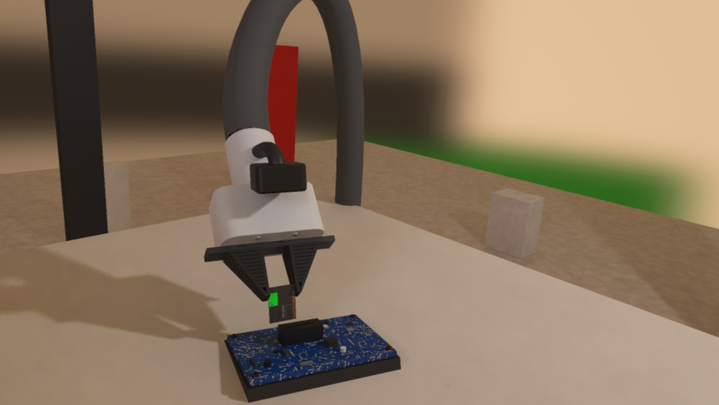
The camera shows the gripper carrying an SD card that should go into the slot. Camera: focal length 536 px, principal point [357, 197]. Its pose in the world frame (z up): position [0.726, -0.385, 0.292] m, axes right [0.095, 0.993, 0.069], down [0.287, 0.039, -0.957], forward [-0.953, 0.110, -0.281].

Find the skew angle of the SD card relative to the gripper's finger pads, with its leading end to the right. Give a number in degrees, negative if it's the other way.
+1
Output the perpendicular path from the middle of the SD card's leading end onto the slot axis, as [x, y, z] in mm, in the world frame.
[1.4, 15.6, 0.7]
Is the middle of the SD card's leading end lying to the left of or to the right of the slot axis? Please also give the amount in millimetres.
left, 16 mm
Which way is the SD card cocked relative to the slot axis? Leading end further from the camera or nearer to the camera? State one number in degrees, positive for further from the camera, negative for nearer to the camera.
-2
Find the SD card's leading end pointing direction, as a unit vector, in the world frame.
[0.14, 0.07, -0.99]
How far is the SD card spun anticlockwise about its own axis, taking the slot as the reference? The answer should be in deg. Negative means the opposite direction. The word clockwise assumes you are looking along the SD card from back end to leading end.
+1
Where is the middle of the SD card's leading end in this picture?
[282, 320]
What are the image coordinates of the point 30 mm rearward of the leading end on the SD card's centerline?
[281, 288]
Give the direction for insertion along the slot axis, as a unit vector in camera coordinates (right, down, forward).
[-0.02, 0.98, 0.18]
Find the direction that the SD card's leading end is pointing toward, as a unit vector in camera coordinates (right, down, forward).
[0.02, 0.99, 0.15]
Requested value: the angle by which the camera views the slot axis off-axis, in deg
66°
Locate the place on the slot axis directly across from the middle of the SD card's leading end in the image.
[300, 321]
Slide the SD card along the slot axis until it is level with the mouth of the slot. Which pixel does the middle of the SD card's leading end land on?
[282, 324]
